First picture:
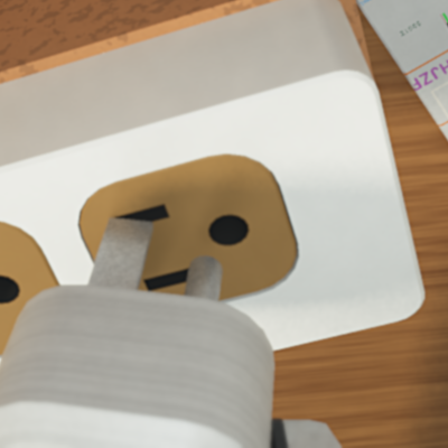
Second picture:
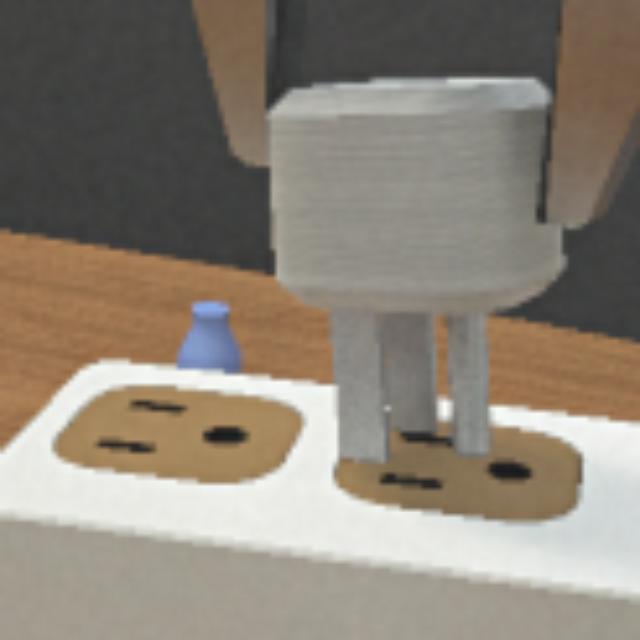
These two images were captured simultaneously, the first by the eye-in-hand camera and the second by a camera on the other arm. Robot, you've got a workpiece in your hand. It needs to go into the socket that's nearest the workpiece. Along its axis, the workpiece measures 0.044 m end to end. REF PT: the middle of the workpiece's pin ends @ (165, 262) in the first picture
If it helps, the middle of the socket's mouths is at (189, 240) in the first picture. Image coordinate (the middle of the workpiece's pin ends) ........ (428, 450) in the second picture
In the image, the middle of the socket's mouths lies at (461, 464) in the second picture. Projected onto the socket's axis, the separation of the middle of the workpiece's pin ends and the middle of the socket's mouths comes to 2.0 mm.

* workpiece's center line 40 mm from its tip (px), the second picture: (413, 117)
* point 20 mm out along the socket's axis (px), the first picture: (198, 342)
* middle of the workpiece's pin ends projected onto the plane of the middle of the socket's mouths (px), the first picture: (165, 253)
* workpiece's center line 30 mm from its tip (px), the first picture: (131, 416)
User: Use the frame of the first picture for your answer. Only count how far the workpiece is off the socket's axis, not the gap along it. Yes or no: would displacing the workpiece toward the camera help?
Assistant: Yes
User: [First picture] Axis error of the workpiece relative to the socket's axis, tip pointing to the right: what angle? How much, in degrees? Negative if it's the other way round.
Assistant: +10
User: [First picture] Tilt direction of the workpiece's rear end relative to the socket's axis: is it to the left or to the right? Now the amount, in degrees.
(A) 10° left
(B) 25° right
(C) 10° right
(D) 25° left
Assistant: A
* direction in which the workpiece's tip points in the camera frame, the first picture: [0.17, -0.48, 0.86]
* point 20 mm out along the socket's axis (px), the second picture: (476, 310)
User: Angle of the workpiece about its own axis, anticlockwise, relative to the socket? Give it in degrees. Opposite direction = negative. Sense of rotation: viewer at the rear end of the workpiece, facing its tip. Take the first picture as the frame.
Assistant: -19
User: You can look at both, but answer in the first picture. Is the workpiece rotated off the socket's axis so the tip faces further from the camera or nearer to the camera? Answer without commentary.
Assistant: further
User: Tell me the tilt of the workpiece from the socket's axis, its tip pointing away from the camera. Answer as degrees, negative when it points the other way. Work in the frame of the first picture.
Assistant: +5
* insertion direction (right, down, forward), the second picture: [-0.12, 0.87, 0.47]
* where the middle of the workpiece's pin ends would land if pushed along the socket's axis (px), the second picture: (427, 464)
